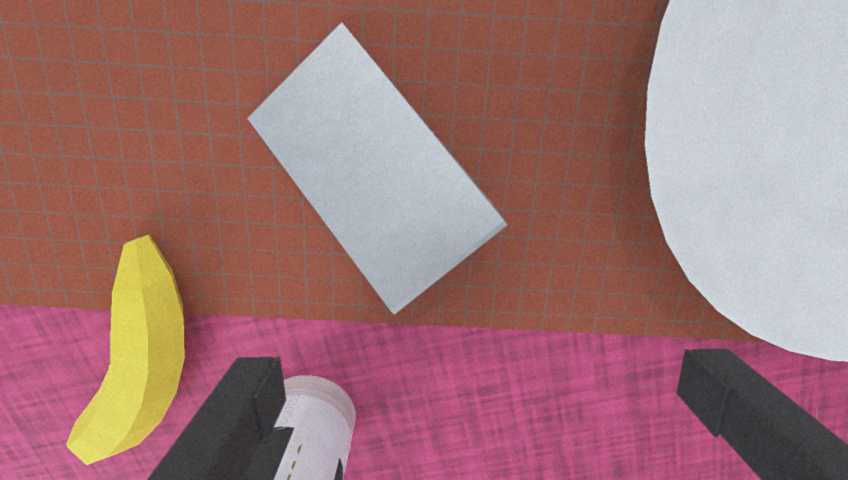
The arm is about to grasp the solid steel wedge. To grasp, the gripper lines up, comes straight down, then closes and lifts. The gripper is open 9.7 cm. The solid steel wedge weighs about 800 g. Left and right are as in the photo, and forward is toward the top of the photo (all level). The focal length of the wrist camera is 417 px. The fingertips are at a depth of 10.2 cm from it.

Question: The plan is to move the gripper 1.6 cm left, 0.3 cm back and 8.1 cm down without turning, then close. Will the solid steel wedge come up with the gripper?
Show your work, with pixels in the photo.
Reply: Open fingertips: (307, 266) and (531, 262)
Their height above the table: 0.9 cm
Way in: clear.
The fingers overlap it by 2.9 cm from their tips.
They meet a corner or a slope.
That's too steep for friction to hold.
Answer: No

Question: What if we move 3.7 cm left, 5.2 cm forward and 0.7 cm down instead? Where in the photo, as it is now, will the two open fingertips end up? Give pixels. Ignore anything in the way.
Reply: (104, 161) and (539, 152)

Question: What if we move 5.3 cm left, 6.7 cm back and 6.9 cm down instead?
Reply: (230, 409) and (444, 405)

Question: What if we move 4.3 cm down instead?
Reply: (323, 300) and (605, 294)

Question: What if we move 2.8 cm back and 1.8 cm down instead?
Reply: (312, 419) and (627, 413)

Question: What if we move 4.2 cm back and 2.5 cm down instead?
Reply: (321, 438) and (611, 433)

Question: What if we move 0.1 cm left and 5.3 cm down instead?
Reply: (328, 288) and (593, 283)

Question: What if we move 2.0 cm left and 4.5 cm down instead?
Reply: (266, 298) and (546, 293)
